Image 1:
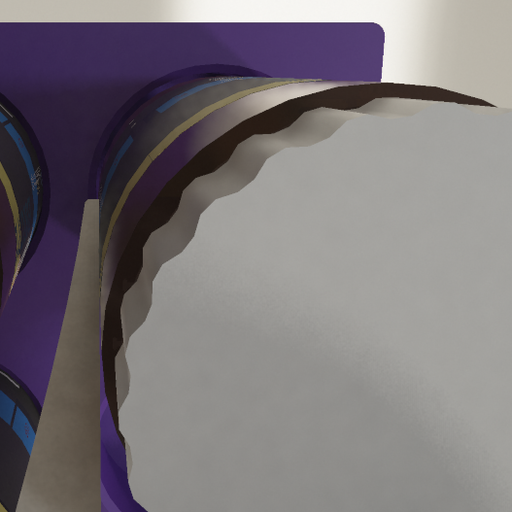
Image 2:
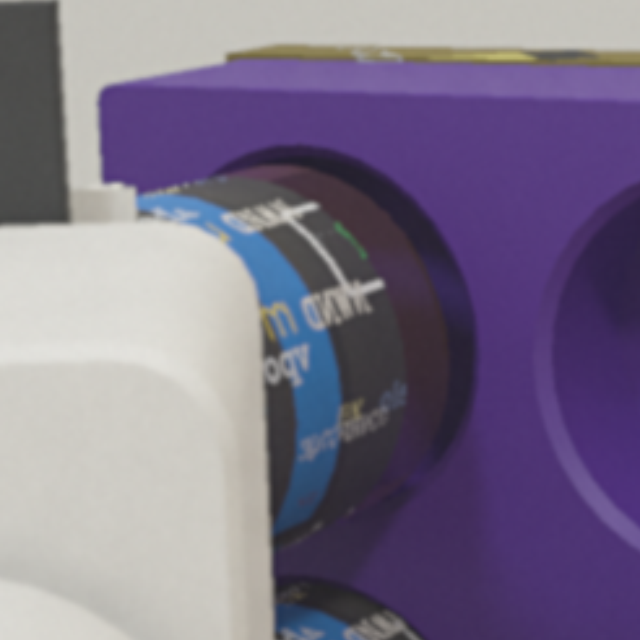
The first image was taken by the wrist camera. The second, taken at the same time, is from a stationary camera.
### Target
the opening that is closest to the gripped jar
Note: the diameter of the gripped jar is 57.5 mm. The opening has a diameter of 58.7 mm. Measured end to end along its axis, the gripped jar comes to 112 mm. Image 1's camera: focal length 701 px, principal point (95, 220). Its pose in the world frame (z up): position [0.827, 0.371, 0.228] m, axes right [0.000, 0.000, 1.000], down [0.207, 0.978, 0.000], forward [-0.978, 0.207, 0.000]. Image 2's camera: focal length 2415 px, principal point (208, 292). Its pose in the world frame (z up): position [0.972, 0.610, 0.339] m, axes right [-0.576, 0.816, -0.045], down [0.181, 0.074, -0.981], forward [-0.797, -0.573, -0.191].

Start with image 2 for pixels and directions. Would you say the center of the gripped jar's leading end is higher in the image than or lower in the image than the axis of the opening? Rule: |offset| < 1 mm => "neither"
neither
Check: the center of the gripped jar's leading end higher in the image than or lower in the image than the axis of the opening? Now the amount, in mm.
lower, 0.1 mm
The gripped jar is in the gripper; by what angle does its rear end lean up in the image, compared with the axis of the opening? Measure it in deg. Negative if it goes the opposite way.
0
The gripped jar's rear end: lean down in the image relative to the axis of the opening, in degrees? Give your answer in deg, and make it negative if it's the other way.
0
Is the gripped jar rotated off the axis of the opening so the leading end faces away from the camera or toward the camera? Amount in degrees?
0°
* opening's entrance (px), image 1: (212, 192)
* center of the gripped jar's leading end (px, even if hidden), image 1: (214, 195)
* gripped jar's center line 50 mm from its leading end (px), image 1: (262, 244)
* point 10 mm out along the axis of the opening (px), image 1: (219, 199)
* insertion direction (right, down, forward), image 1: [0.00, -0.21, 0.98]
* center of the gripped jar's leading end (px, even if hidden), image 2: (298, 340)
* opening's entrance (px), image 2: (308, 336)
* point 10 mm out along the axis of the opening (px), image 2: (274, 348)
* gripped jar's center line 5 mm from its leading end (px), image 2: (281, 346)
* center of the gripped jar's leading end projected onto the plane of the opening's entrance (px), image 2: (310, 336)
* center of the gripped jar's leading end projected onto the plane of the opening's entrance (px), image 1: (212, 193)
